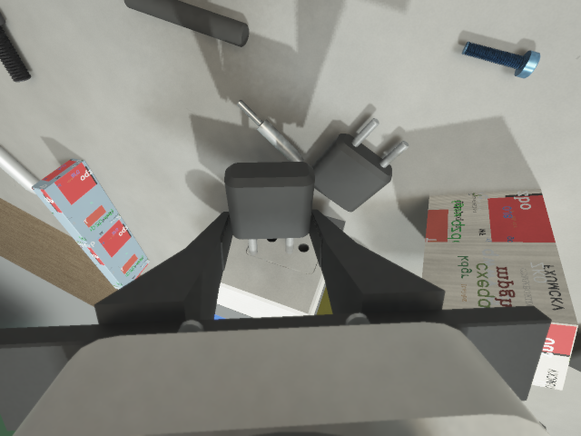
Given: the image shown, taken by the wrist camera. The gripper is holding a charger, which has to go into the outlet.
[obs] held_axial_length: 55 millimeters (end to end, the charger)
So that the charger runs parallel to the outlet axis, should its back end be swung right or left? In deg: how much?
0°
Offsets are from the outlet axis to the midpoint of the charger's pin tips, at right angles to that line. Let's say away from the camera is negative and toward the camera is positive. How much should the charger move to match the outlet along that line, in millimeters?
-9 mm
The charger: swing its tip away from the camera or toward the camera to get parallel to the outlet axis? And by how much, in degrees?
0°
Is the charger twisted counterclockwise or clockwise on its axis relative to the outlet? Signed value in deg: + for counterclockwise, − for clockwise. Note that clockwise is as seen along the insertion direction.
24
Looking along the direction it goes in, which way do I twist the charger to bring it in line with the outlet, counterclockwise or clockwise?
Twist it 24° clockwise.
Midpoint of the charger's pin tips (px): [271, 251]
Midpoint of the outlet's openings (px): [287, 242]
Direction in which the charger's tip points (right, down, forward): [-0.02, 0.70, 0.71]
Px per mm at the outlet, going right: 1.8
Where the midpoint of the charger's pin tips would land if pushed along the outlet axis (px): [271, 256]
